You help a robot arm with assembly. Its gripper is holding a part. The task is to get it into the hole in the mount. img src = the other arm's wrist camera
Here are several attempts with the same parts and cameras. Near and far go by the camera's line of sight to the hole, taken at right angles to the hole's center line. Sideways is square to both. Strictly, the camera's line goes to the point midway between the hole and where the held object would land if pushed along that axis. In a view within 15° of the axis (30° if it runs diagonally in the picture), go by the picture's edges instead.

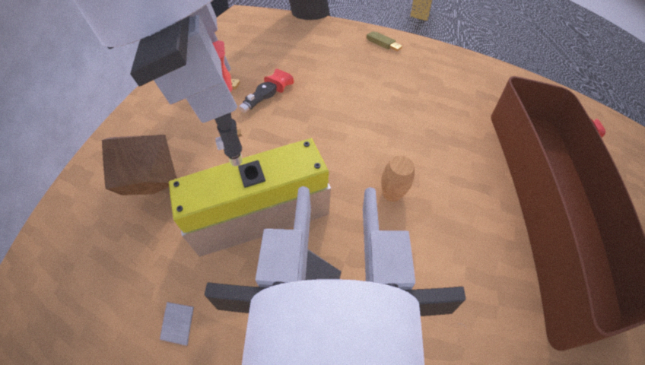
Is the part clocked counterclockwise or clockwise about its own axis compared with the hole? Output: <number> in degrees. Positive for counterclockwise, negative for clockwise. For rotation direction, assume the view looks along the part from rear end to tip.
-5

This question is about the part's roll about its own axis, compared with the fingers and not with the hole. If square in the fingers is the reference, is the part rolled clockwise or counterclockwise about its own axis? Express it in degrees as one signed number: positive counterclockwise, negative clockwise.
0

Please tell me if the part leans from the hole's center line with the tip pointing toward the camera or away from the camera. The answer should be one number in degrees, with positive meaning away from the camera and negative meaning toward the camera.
-10

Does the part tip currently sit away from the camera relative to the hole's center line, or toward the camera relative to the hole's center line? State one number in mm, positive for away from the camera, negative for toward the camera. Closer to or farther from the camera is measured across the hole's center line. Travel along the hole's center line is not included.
-4.3

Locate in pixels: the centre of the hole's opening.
(251,172)

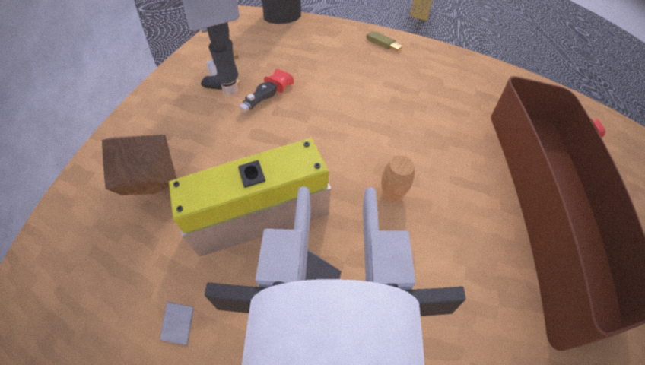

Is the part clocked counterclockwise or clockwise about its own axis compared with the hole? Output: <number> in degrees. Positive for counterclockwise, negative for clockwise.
0

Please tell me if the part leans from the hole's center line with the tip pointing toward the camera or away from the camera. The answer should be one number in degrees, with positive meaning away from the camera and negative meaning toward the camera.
0

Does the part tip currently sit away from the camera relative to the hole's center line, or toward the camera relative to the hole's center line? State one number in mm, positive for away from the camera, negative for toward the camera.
0.0

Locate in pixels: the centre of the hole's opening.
(251,172)

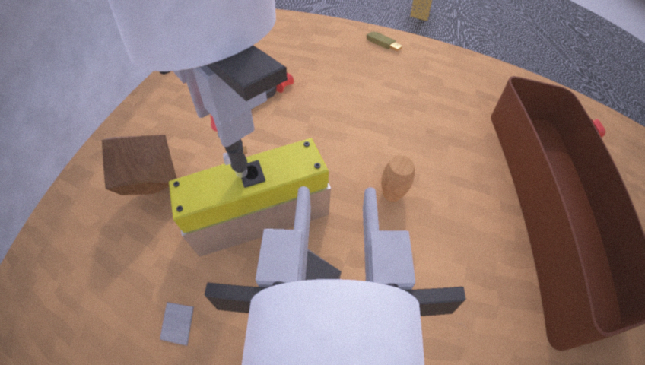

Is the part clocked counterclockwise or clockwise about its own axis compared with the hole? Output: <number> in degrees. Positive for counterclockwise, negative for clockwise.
-6

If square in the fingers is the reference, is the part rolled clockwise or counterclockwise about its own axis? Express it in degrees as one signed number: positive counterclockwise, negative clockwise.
-25

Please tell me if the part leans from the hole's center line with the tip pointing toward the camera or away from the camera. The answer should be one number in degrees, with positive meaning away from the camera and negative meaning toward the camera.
-1

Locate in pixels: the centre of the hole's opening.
(251,172)
